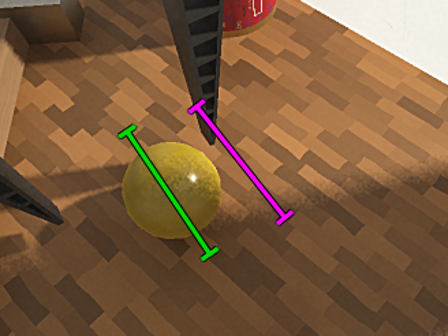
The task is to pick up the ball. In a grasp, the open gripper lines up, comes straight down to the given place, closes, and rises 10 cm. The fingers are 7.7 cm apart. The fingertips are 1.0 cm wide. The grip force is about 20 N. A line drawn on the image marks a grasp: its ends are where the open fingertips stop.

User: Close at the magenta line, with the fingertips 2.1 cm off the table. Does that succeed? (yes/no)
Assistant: no
